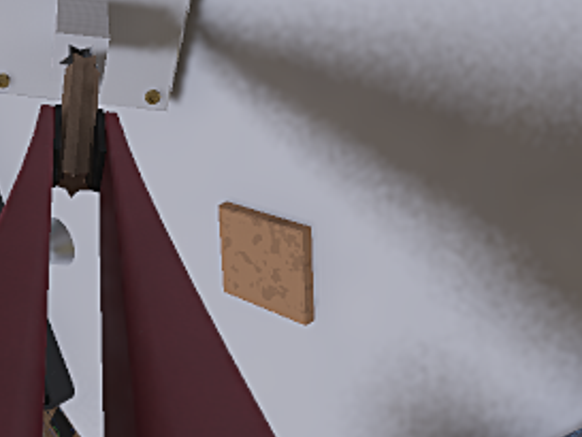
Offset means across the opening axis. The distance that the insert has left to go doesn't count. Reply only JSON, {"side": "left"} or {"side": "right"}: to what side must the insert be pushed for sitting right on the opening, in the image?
{"side": "left"}
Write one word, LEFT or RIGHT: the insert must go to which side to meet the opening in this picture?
LEFT
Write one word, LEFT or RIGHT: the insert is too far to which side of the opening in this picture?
RIGHT
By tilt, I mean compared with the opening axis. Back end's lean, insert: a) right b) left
b
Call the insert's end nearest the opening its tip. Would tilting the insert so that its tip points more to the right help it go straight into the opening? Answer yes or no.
no
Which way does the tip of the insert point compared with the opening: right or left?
Right
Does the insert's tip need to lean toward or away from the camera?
It needs to lean away from the camera.
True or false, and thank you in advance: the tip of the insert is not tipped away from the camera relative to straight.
True
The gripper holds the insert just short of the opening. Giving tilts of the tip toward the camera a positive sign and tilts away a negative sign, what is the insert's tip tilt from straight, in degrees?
+9°
